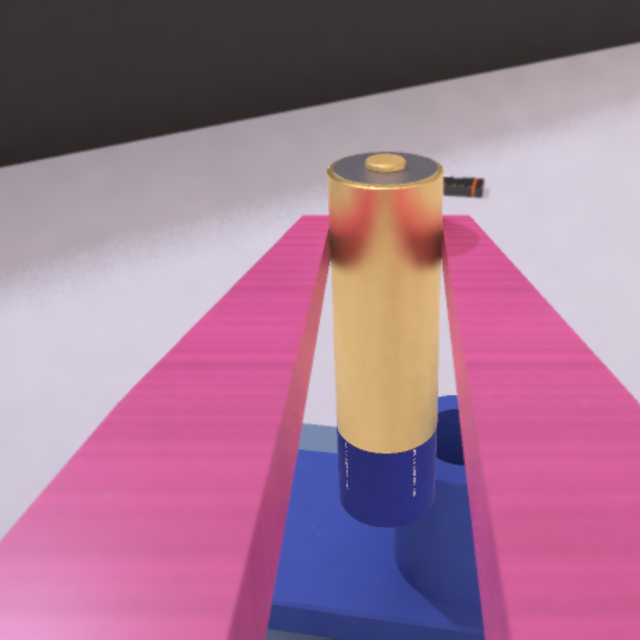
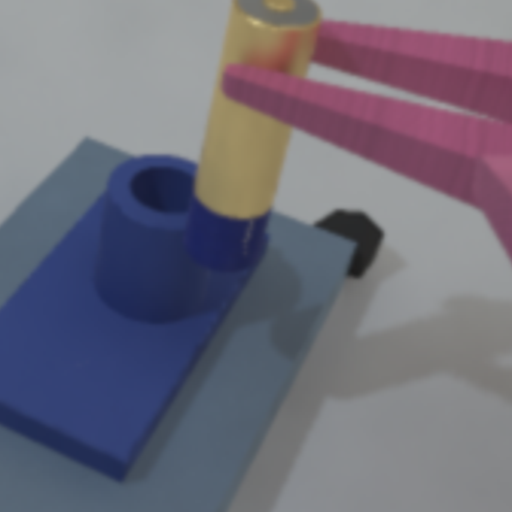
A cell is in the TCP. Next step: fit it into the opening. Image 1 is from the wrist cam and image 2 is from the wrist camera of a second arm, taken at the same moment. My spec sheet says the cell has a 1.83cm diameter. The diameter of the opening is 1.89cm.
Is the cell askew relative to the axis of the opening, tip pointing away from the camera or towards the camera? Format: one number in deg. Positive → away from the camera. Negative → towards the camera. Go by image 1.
0.0
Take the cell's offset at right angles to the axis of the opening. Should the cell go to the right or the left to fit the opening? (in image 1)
It should go to the right.
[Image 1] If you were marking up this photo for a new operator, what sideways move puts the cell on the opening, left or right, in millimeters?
Right, 15 mm
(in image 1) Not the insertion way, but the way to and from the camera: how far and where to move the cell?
18 mm farther from the camera
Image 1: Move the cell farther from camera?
Yes
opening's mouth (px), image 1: (464, 435)
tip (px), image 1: (387, 492)
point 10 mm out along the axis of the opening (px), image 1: (466, 396)
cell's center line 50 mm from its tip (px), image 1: (385, 254)
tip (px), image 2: (221, 247)
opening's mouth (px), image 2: (167, 189)
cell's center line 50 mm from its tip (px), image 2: (263, 68)
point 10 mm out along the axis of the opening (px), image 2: (173, 157)
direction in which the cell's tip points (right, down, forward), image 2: [-0.14, 0.79, 0.60]
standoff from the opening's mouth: 0 mm
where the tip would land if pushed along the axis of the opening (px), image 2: (220, 248)
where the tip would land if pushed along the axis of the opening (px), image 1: (387, 494)
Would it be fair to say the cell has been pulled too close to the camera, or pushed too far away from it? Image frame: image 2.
pulled
